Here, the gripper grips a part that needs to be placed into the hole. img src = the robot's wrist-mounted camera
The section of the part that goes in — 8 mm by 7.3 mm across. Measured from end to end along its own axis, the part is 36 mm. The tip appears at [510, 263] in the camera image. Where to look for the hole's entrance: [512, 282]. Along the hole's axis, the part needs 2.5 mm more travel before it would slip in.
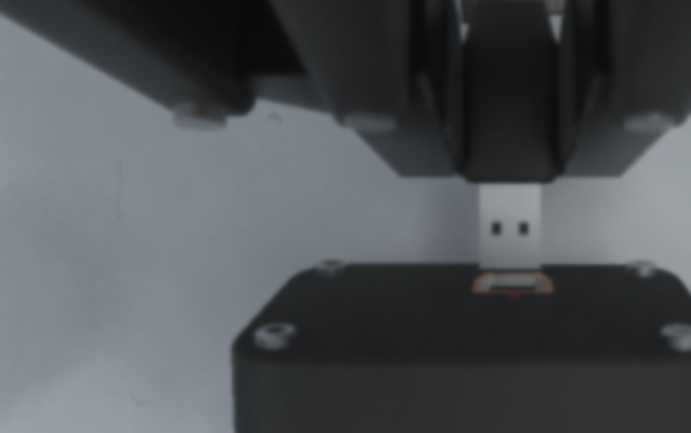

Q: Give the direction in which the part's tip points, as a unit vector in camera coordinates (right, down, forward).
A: [0.00, 0.99, 0.11]
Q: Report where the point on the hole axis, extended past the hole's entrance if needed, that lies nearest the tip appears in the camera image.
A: [512, 264]
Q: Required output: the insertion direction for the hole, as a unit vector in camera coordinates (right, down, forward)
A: [0.00, 0.99, 0.11]
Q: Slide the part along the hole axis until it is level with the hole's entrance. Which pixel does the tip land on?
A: [510, 280]
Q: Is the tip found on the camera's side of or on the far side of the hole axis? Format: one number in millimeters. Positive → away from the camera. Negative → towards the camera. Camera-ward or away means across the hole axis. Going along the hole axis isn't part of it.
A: 0.8
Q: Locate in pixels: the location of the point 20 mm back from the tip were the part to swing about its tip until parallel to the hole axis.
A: [510, 118]
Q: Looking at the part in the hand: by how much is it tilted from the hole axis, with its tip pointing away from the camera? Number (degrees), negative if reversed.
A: 0
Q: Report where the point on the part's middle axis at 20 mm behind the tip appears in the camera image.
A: [510, 118]
